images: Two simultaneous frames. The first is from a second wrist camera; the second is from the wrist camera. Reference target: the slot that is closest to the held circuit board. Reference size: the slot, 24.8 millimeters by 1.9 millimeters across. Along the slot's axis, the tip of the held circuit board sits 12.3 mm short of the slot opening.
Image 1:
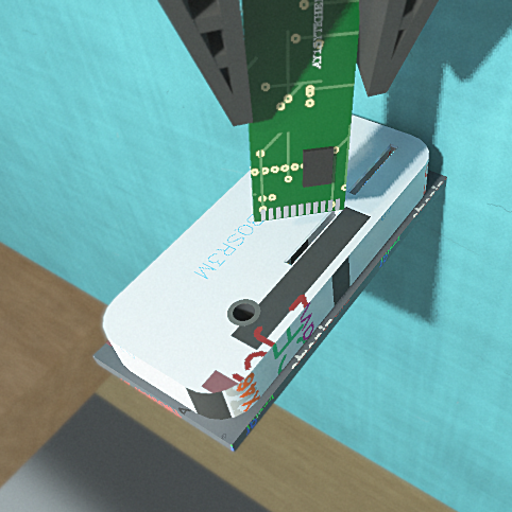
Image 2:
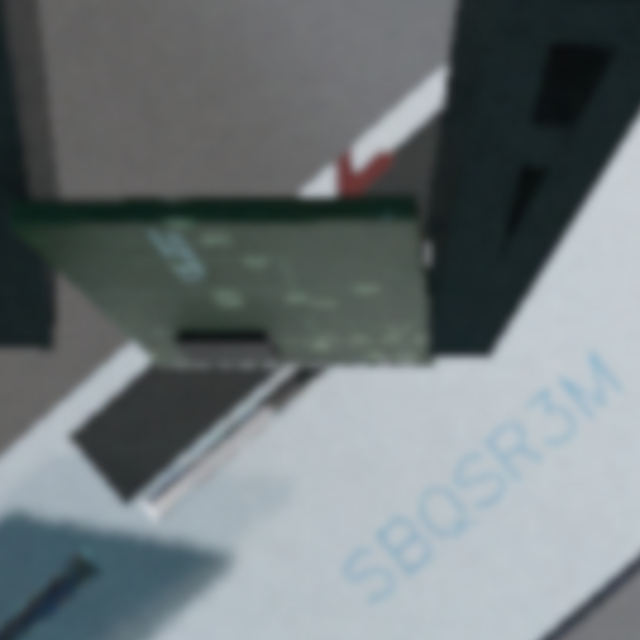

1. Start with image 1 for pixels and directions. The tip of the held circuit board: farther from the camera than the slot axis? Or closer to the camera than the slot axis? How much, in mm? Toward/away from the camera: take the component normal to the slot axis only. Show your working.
Tip at (299, 214), slot at (313, 234)
Gap along the axis ≈ 12.3 mm
Pushed straight in, it lands at (303, 246)
Its miss has a component of 10.2 px closer to the camera
Scale that way ≈ 2.55 px/mm
Offset = 10.2 / 2.55 = 4.0 mm
Answer: Closer, 4.0 mm
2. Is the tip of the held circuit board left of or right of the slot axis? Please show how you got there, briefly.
Tip at (299, 214), slot at (313, 234)
Gap along the axis ≈ 12.3 mm
Pushed straight in, it lands at (303, 246)
Its miss has a component of 11.9 px left
Scale that way ≈ 3.54 px/mm
Offset = 11.9 / 3.54 = 3.4 mm
Answer: Left
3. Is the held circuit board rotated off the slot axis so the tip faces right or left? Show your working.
Tip at (299, 214)
50 mm back along its center line: (301, 24)
If it were straight, that would be at (276, 34)
The difference has a component of 26.3 px right
At about 4.9 px/mm, that's 26.3 / 4.9 = 5.4 mm
Its back end leans asin(5.4 / 50) = 6° that way, so its tip points left
Answer: Left
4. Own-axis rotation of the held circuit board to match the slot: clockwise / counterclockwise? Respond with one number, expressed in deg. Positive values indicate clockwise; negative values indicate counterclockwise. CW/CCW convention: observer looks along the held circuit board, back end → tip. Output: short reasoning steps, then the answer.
Across its tip, its midline runs from (253, 220) to (343, 208)
Matched to the slot, that would run from (271, 239) to (324, 191)
So it's rolled about 41° clockwise
Answer: -41
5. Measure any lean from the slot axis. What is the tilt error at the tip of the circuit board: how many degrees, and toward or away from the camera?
4° toward the camera
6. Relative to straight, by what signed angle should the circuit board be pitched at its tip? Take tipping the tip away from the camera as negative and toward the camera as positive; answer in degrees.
-4°
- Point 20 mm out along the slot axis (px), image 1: (308, 180)
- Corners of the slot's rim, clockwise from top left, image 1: (334, 207), (340, 209), (291, 263), (285, 261)
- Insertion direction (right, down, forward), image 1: [0.08, 0.60, 0.80]
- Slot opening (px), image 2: (250, 421)
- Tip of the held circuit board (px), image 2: (297, 359)
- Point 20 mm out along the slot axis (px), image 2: (252, 381)
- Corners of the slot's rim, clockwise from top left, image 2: (145, 500), (344, 326), (357, 342), (158, 515)
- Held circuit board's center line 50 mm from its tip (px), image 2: (229, 240)
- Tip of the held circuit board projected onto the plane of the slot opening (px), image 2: (293, 385)
